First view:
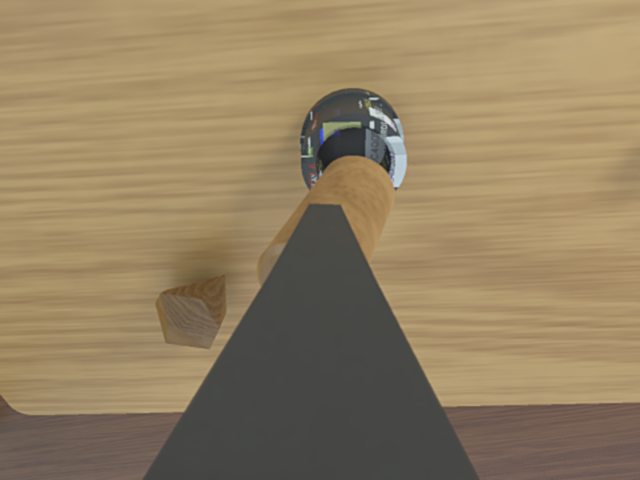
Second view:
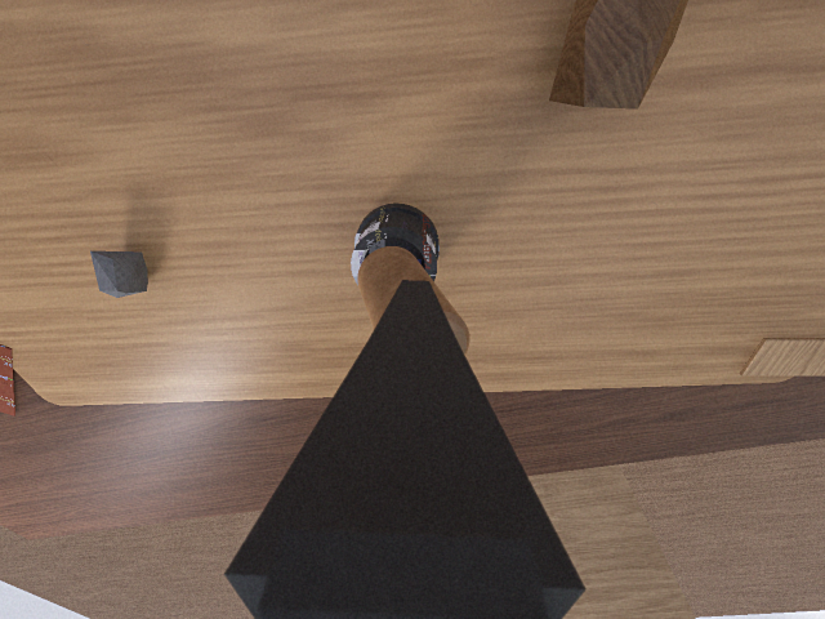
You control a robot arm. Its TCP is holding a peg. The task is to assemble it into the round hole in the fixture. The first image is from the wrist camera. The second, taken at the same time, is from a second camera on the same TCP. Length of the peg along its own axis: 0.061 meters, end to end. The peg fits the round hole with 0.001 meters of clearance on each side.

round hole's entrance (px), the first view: (353, 165)
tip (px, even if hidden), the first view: (358, 189)
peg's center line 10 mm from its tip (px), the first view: (351, 201)
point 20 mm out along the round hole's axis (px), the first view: (355, 187)
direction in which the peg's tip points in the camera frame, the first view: [0.33, -0.56, 0.76]
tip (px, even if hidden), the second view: (388, 274)
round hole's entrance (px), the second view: (394, 268)
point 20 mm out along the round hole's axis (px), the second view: (391, 288)
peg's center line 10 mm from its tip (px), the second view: (393, 284)
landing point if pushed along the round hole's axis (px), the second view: (390, 261)
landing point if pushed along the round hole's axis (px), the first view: (356, 173)
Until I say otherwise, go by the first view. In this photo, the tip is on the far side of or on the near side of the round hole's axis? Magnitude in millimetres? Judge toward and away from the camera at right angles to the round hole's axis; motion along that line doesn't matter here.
4.0 mm to the far side
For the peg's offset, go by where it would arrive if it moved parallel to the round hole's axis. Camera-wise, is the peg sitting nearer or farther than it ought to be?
farther
